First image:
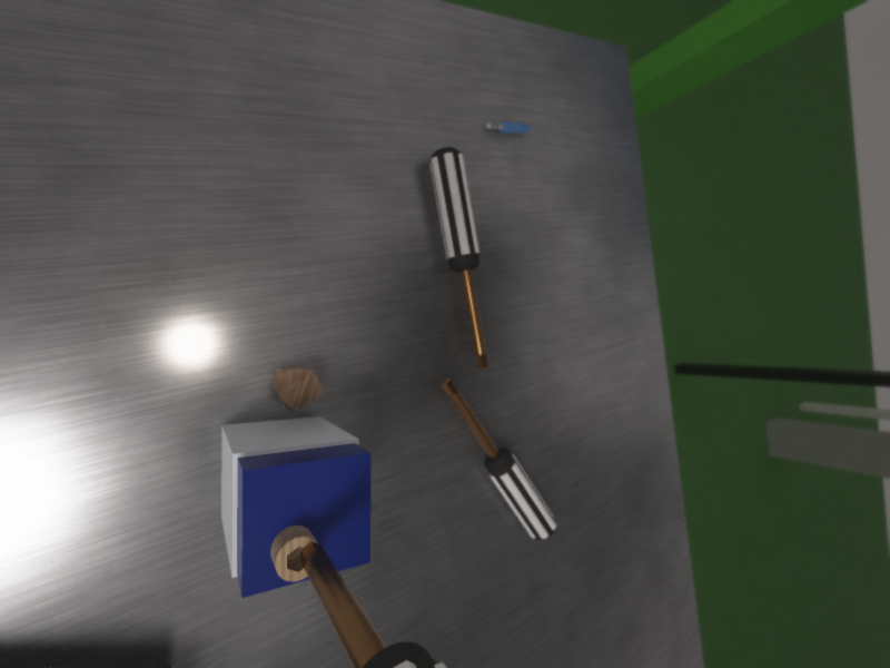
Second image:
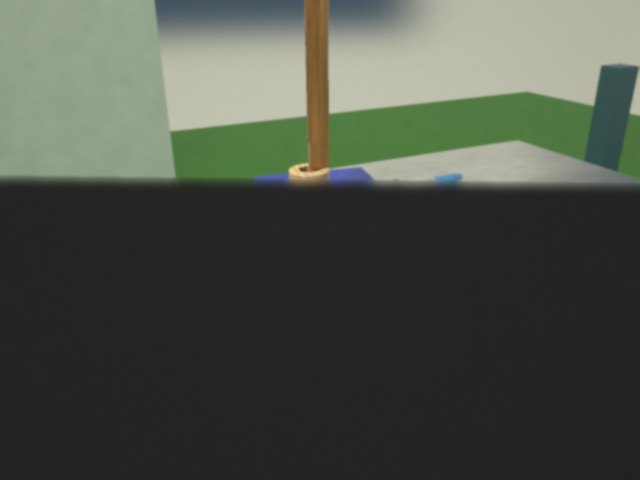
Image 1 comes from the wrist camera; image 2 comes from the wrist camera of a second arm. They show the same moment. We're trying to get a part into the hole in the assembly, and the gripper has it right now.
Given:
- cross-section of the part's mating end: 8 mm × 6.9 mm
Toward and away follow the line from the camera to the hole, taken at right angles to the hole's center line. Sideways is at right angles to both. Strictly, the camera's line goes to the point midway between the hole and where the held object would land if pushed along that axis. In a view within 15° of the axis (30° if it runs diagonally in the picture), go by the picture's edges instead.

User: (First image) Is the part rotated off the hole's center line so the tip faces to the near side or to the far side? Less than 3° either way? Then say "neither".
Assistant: neither
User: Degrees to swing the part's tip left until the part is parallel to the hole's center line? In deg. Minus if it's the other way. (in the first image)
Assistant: 0
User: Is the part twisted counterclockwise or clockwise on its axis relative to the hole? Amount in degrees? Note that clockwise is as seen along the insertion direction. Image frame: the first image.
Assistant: 1° clockwise
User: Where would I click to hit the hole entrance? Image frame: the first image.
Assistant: [298, 559]
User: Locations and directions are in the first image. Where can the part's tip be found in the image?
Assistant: [310, 552]
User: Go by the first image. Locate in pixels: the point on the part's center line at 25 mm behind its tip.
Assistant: [330, 587]
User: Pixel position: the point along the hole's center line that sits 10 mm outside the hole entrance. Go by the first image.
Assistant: [305, 572]
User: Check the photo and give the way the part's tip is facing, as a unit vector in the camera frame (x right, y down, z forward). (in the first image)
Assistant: [-0.51, 0.01, 0.86]
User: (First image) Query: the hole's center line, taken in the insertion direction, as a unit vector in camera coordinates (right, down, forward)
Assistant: [-0.51, 0.01, 0.86]
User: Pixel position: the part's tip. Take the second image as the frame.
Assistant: [318, 166]
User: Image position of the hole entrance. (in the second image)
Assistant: [309, 169]
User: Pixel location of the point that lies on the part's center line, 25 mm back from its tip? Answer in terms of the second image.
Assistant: [317, 99]
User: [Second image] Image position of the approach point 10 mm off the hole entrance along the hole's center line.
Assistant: [308, 142]
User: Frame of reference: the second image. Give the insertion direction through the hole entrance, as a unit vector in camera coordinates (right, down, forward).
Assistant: [0.01, 0.91, 0.41]
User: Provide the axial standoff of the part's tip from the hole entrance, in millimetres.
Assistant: 0.2
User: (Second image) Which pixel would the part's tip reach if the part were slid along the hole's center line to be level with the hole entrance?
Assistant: [318, 167]
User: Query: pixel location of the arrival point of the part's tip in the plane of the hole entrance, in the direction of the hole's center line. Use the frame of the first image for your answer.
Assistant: [310, 552]
